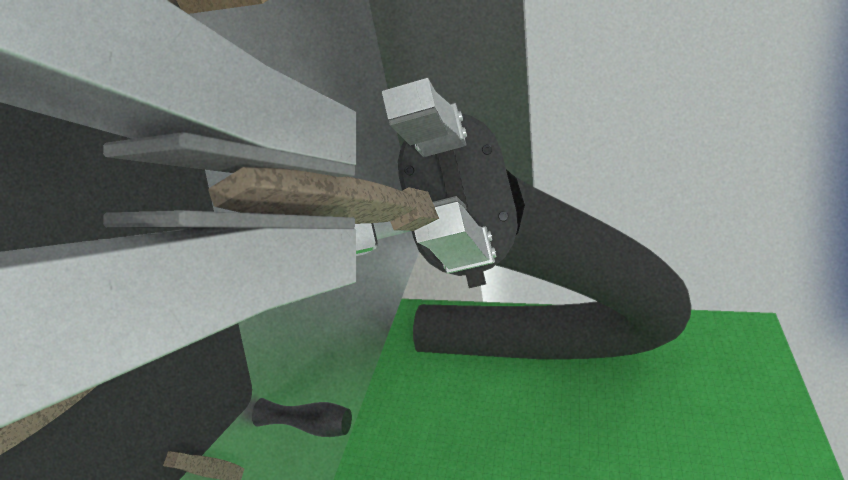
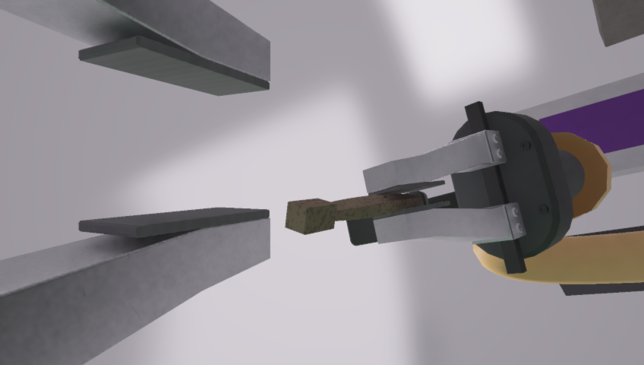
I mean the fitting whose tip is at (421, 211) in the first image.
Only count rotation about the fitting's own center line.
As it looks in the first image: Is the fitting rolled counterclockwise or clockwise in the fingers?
counterclockwise

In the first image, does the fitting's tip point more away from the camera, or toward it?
away
